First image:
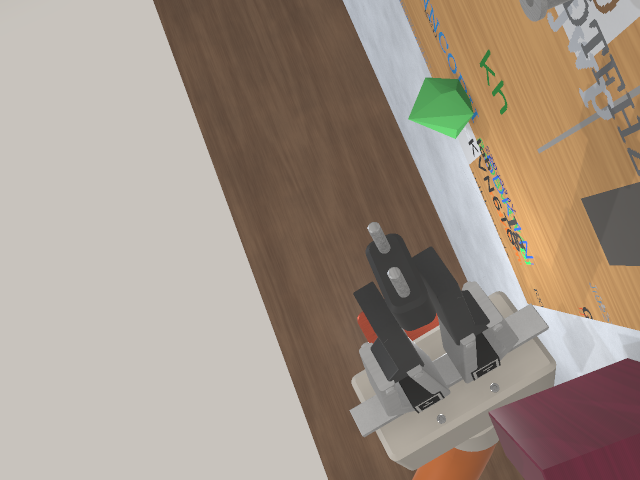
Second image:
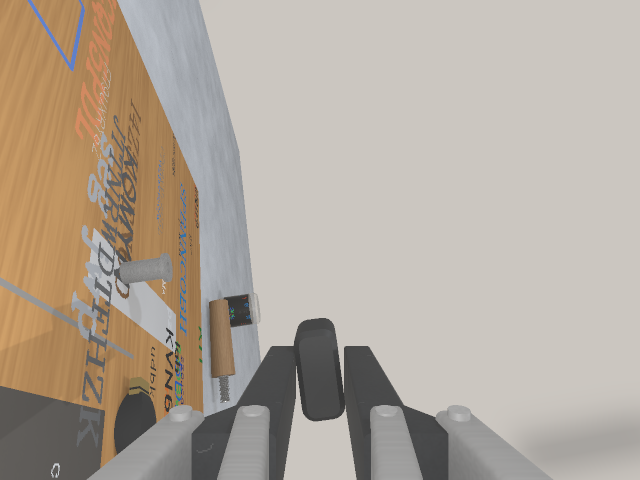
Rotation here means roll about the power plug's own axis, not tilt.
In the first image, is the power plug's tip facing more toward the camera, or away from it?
Toward

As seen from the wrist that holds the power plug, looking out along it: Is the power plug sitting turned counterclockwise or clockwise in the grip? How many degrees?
Counterclockwise, 7°

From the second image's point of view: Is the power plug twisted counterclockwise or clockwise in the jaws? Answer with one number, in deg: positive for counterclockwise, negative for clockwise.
7
